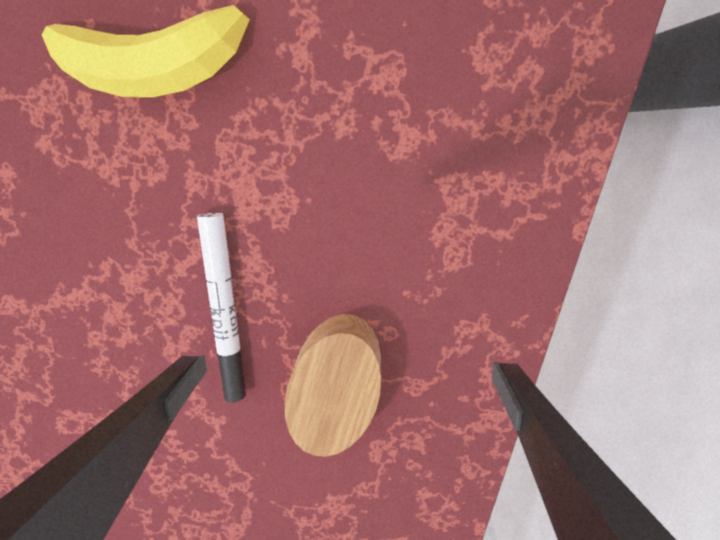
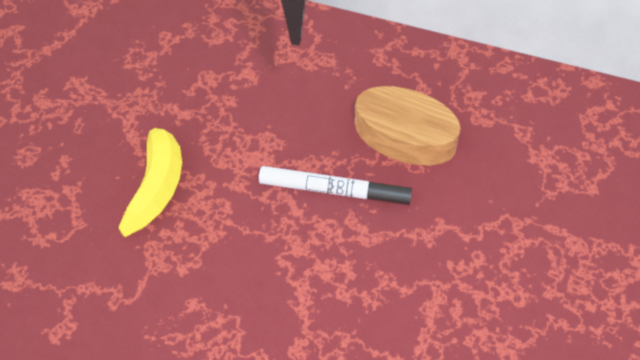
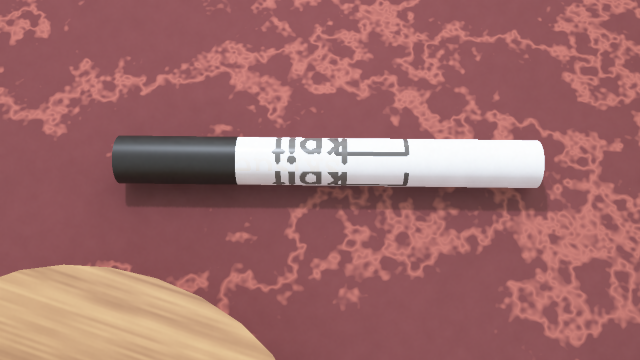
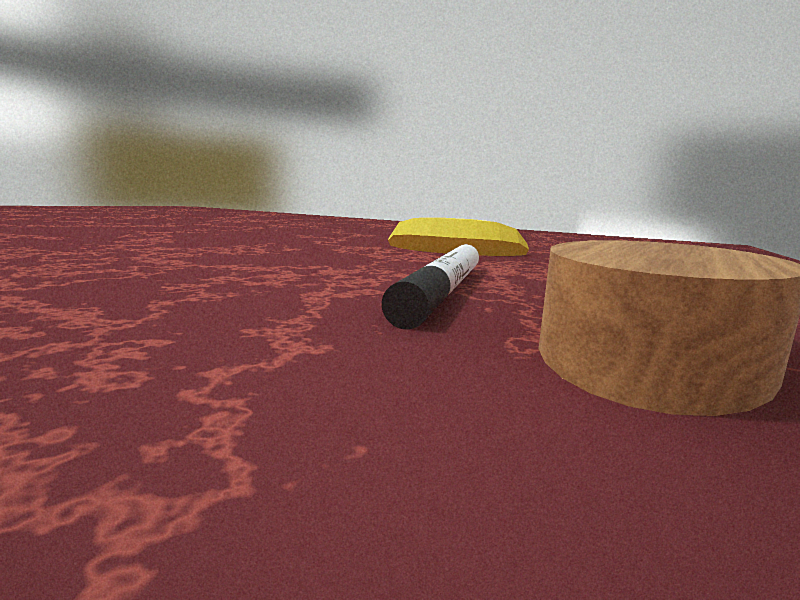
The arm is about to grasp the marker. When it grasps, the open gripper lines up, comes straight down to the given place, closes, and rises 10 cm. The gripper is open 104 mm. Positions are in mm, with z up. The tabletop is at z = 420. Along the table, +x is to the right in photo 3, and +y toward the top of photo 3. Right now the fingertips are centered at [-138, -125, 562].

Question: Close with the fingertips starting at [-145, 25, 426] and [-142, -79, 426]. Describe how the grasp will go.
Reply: It's held firmly, and lifts cleanly.
